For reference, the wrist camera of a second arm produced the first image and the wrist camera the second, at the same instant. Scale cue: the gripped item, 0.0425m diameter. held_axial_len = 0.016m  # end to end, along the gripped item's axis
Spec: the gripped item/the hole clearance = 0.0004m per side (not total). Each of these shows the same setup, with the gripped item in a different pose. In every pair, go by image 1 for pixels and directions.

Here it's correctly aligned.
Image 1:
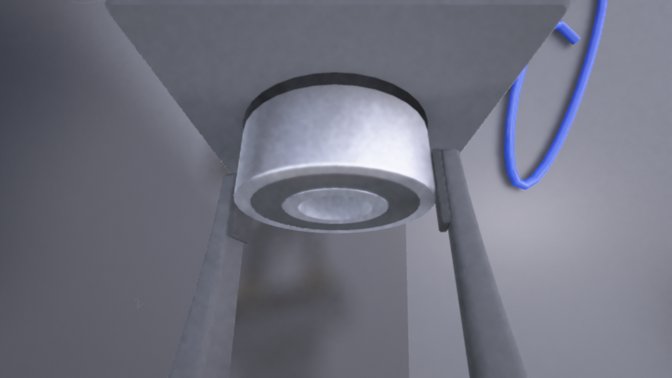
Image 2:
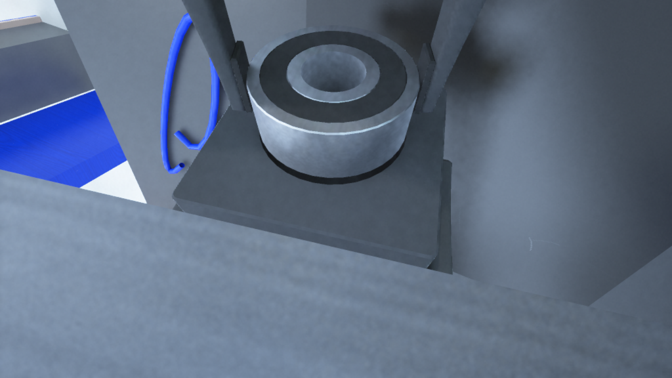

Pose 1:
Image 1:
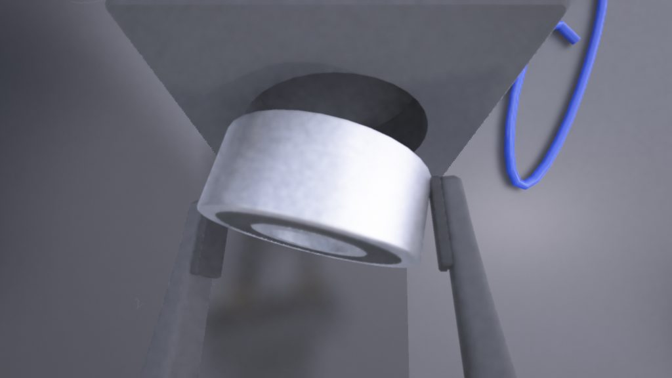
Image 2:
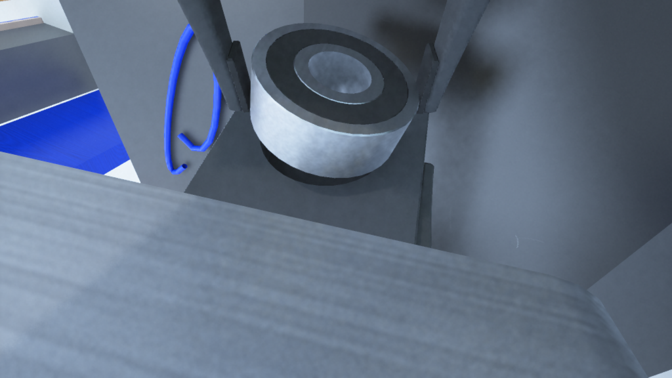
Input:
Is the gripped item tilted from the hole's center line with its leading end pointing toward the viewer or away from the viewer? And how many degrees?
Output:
4 degrees toward
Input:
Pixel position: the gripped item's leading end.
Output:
(327, 169)

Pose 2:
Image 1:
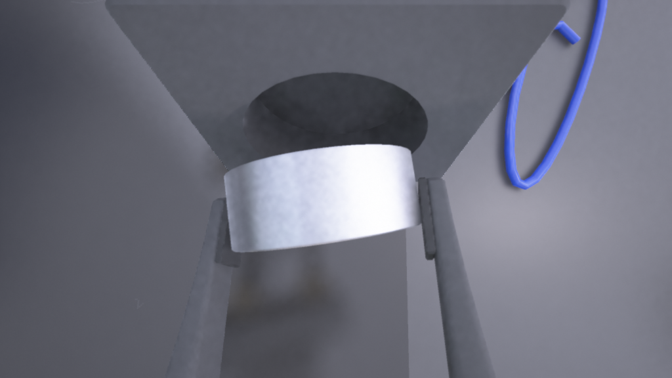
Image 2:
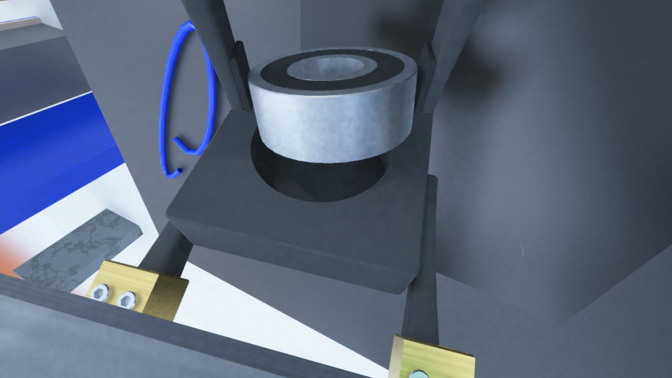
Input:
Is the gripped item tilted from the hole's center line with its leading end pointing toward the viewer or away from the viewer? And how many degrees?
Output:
18 degrees toward
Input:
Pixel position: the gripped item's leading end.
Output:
(319, 168)
